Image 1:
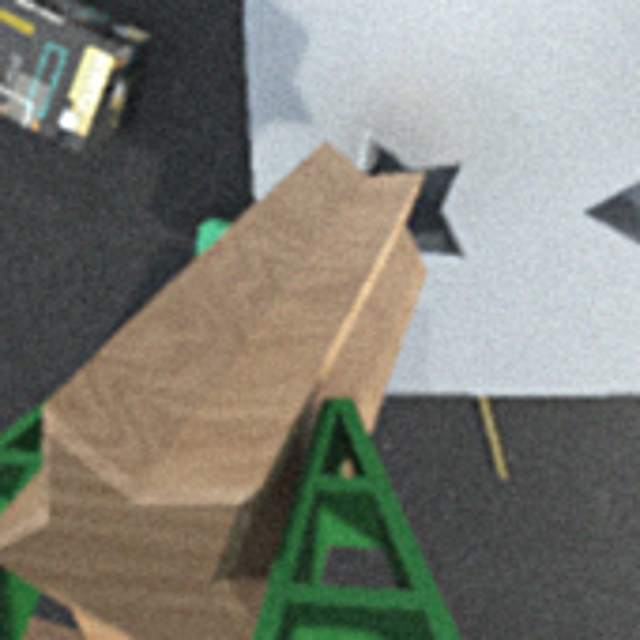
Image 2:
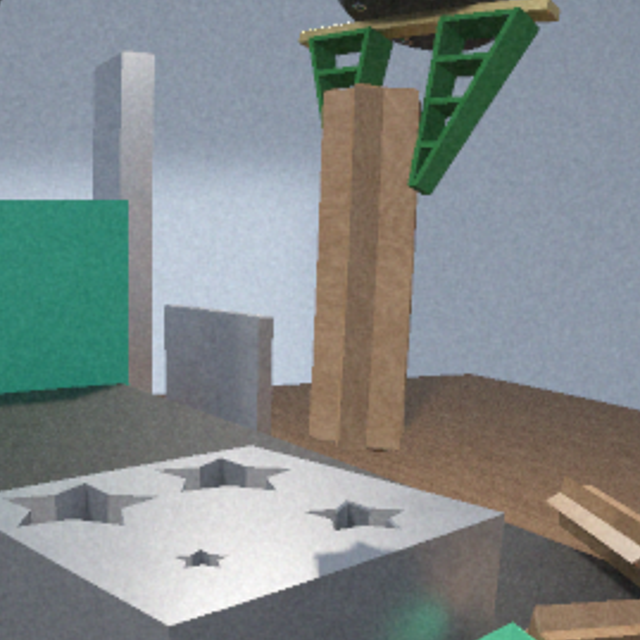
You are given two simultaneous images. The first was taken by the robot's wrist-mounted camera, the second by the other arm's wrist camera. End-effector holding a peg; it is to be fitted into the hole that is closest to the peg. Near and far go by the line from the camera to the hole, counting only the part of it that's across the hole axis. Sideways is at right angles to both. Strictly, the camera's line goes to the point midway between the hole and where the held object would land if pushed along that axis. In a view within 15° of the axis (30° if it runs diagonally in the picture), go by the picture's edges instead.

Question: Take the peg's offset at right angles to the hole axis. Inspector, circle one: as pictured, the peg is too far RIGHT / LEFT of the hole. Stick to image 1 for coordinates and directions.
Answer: Left
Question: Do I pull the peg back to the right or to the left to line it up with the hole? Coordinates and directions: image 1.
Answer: right
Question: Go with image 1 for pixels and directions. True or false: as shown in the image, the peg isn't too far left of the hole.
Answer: False
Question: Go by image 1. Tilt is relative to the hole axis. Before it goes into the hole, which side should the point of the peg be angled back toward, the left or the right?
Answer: It should be angled back toward the left.
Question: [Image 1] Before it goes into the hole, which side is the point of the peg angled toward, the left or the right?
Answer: It's angled toward the right.
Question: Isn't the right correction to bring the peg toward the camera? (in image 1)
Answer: No
